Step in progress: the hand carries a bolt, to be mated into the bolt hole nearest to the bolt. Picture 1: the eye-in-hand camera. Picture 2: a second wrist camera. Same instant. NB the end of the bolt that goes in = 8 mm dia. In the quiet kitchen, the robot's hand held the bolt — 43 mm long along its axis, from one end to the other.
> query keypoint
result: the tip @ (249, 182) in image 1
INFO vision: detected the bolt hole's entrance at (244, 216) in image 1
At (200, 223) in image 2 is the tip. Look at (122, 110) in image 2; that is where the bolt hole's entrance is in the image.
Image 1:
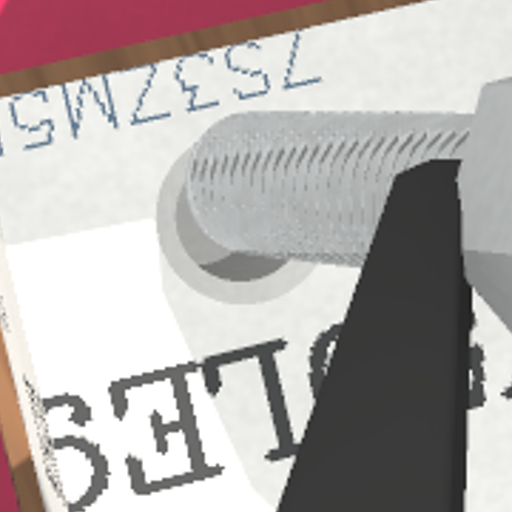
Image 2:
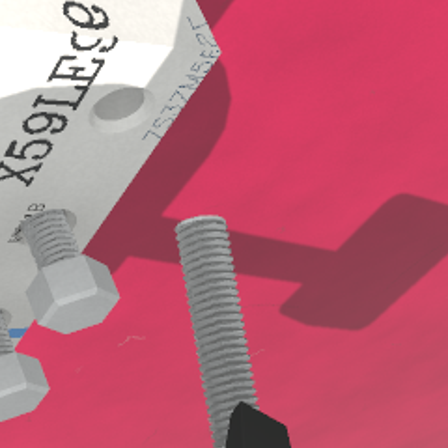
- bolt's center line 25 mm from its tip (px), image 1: (469, 197)
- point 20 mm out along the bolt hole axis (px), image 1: (292, 226)
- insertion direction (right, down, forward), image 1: [-0.25, 0.00, 0.97]
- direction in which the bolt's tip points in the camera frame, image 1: [-0.51, -0.02, 0.86]
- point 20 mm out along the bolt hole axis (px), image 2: (168, 214)
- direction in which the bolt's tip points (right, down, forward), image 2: [-0.19, -0.97, 0.17]
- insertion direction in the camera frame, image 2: [-0.41, -0.86, 0.30]
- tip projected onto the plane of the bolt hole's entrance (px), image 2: (145, 102)
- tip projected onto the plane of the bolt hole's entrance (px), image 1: (198, 175)
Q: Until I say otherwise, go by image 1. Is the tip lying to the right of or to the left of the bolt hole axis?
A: left
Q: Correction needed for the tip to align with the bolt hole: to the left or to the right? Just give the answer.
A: right
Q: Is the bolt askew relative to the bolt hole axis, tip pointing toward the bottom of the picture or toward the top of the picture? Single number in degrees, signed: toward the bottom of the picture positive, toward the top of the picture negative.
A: -0.8
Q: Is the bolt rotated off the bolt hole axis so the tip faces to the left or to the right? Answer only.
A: left
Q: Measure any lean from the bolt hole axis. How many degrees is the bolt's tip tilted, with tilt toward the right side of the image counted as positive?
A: -16.2°
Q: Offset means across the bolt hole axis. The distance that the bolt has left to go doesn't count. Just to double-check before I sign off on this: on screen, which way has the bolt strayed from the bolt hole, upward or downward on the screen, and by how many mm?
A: Upward, 3 mm
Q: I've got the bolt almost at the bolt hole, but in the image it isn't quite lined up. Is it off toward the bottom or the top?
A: top
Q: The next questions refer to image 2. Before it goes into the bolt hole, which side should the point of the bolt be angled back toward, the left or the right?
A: It should be angled back toward the left.
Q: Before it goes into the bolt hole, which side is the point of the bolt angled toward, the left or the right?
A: It's angled toward the right.
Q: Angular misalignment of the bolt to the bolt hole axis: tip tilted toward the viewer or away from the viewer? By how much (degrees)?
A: toward, 8.9°
